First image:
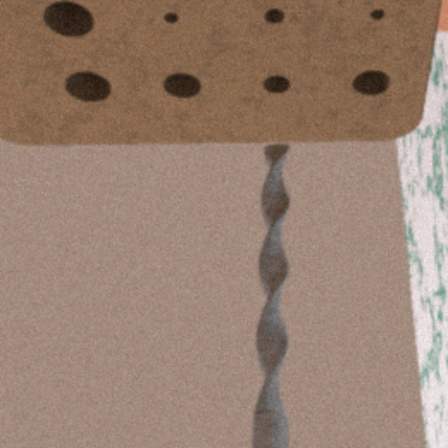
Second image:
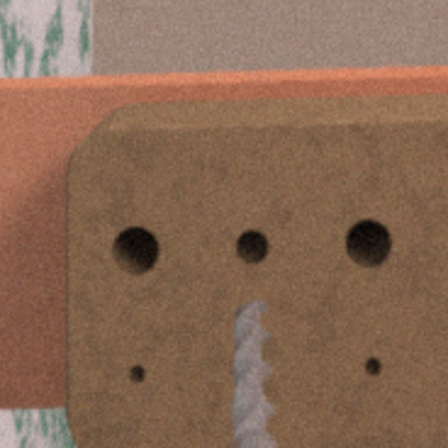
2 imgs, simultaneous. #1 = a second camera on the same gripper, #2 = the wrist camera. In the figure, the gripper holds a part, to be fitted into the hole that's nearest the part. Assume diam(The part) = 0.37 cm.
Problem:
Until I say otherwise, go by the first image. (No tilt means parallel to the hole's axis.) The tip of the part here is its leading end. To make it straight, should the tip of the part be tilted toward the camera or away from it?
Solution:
The tip should be tilted 2° toward the camera.

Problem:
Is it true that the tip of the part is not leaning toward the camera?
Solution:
Yes

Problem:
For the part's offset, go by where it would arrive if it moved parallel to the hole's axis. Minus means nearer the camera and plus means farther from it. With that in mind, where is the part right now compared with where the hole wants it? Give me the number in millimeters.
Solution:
-3.4 mm

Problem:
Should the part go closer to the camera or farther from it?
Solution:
Farther
